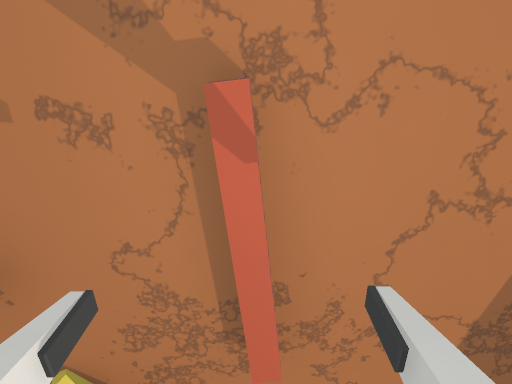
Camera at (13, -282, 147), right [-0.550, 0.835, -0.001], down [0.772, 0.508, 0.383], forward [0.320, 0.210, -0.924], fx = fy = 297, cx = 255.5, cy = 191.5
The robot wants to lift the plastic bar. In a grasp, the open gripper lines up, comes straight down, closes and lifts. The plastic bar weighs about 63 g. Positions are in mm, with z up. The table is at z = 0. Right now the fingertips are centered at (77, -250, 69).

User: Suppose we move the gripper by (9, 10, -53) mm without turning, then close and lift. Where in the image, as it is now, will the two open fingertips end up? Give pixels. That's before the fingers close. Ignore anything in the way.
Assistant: (158, 244) and (333, 241)

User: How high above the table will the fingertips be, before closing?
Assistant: 16 mm

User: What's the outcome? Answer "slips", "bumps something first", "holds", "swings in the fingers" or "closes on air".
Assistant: holds

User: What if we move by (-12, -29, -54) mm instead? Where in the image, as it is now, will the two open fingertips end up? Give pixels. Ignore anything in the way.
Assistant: (104, 172) and (296, 169)

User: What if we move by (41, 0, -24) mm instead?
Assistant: (88, 320) and (286, 317)
